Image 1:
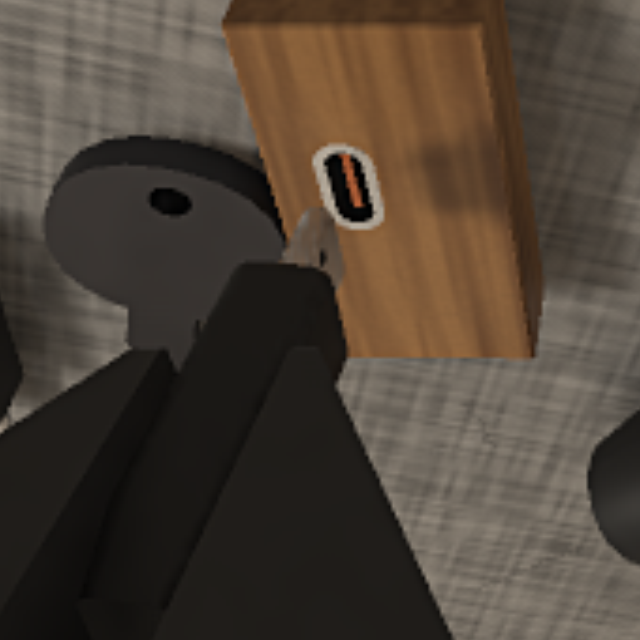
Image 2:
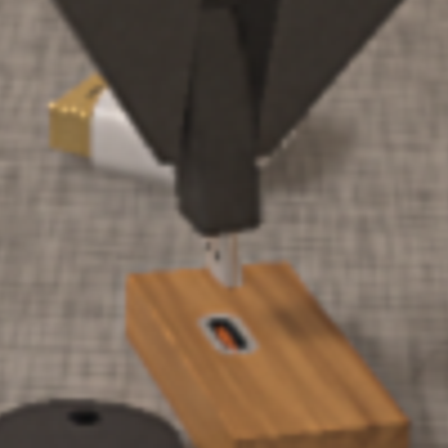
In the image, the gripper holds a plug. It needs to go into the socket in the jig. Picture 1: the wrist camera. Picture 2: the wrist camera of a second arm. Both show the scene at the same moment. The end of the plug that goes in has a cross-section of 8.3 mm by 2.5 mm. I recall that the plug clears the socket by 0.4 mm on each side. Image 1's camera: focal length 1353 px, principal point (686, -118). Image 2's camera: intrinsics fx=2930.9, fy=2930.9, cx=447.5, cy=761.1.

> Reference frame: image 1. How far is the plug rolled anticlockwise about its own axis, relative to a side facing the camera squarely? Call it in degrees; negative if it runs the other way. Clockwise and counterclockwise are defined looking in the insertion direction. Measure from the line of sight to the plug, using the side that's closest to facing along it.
26.4

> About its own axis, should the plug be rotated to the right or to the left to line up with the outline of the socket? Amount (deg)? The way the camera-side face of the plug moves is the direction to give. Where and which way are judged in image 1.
0.0 deg

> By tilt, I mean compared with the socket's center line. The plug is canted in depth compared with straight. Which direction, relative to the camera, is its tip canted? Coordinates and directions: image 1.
Away from the camera

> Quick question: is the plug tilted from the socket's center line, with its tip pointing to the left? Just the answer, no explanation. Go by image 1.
no

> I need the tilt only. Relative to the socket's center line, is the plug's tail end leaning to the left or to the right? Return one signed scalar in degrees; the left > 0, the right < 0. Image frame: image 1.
7.3

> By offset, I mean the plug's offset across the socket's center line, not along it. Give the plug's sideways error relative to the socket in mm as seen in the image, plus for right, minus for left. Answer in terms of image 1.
-1 mm

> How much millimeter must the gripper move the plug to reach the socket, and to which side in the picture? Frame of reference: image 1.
1 mm to the right

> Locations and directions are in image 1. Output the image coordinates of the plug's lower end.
(326, 241)

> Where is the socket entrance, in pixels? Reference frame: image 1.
(349, 188)

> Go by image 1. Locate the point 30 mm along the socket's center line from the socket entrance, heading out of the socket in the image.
(251, 529)

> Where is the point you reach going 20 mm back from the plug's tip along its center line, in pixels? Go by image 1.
(223, 458)

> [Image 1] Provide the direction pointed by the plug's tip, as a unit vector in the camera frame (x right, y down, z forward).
[0.13, -0.53, 0.84]

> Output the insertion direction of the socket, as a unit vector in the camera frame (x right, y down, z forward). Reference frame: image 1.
[0.02, -0.60, 0.80]

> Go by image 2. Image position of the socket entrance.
(227, 334)

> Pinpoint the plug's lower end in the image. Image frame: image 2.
(225, 276)

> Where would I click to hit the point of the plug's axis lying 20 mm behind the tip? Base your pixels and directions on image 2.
(210, 110)

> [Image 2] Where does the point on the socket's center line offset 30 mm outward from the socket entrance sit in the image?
(238, 90)

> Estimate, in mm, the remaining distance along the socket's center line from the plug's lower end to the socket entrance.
7 mm

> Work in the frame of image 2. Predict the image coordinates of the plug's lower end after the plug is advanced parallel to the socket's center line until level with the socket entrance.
(223, 329)

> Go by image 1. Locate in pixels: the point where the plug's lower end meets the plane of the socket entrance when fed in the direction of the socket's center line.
(345, 177)
